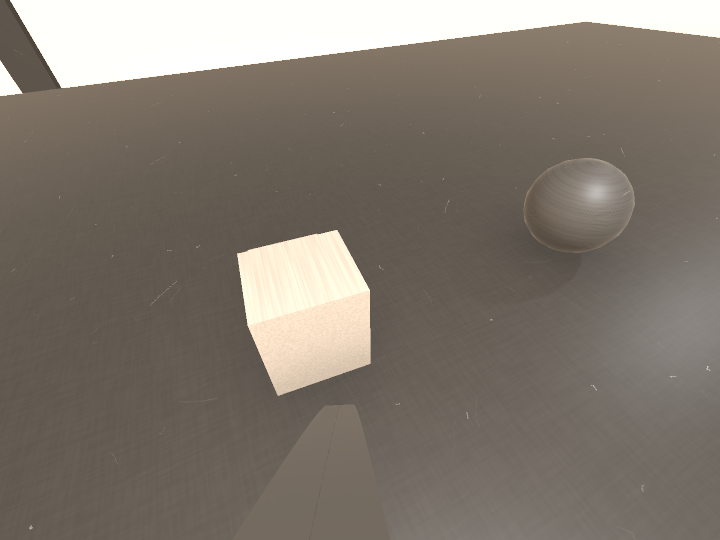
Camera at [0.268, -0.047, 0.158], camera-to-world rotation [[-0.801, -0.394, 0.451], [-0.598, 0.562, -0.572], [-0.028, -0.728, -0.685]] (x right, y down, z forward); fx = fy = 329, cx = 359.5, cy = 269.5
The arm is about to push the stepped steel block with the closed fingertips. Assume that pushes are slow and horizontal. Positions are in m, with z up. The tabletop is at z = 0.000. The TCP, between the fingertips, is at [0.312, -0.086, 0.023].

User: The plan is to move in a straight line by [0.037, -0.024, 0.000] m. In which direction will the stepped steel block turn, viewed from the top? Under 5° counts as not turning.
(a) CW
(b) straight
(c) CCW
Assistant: b

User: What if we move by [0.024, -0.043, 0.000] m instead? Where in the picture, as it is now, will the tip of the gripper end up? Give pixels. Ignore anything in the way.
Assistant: [356, 319]

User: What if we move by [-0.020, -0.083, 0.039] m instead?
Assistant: [486, 253]

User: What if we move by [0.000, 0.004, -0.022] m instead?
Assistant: [338, 442]
